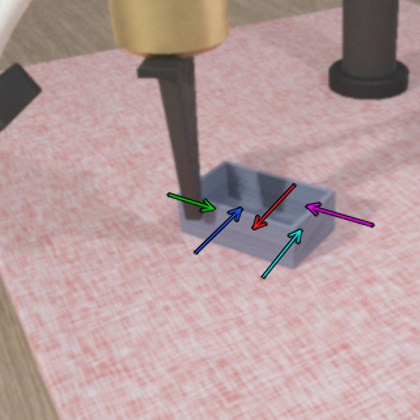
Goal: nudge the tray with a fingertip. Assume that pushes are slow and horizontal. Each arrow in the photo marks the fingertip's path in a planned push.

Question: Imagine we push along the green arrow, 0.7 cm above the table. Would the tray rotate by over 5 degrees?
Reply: No

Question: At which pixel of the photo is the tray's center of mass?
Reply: (257, 216)

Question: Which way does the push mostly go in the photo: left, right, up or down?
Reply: right
